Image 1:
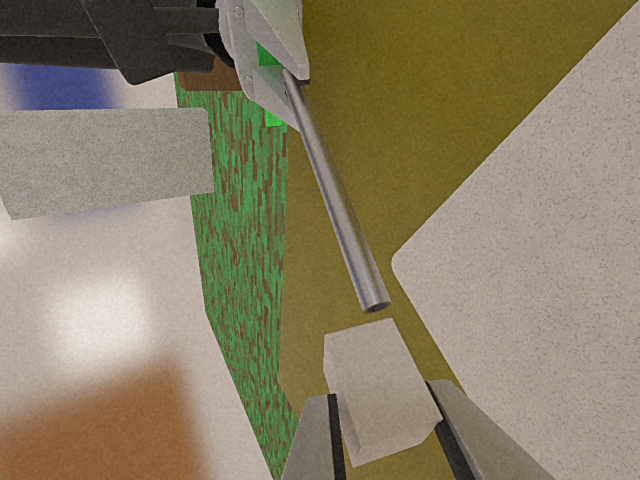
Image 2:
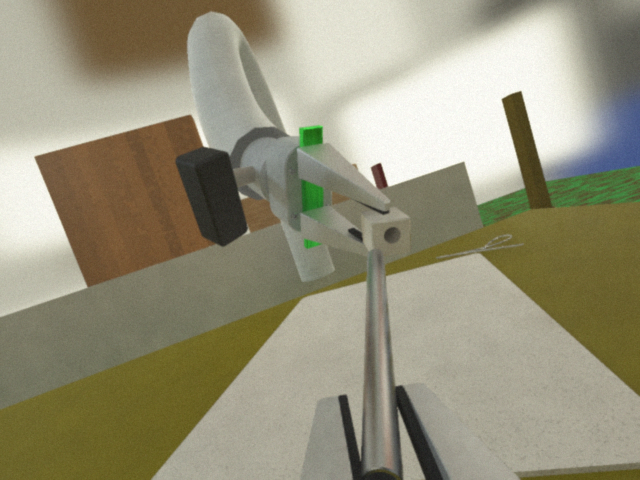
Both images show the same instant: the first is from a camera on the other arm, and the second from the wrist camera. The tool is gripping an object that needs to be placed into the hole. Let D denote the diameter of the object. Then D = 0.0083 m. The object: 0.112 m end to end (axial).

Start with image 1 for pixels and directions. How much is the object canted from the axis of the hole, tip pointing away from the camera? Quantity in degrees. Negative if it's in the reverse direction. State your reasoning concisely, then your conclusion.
Tip at (377, 307)
50 mm back along its center line: (327, 176)
If it were straight, that would be at (324, 199)
The difference has a component of 22.9 px towards the camera
At about 2.13 px/mm, that's 22.9 / 2.13 = 10.8 mm
Its rear end leans asin(10.8 / 50) = 12° that way, so its tip points away from the camera
Answer: +12

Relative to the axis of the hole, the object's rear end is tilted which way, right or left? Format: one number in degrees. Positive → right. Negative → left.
+4

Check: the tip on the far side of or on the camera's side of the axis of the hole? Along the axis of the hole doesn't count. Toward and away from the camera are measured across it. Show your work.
Image 1: tip at (377, 307), hole at (349, 345)
Image 2: tip at (375, 256), hole at (392, 235)
Let g be the gap along the axis, d the offset away from image 1's camera, and s the offset to the right in image 1
s ≈ 11.2 mm
In image 1 it looks 6.5 mm out along the axis: 0.91 g - 0.41 d + 0.03 s = 6.5
In image 2 it looks 1.8 mm out along the axis: 0.41 g + 0.75 d + 0.52 s = 1.8
Solving: g = 3.5 mm, d = -7.3 mm
Answer: camera's side
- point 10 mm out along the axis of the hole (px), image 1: (338, 316)
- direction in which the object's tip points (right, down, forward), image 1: [0.26, 0.83, -0.50]
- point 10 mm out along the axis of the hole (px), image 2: (398, 241)
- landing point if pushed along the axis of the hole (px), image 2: (373, 253)
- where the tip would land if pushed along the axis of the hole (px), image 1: (382, 318)
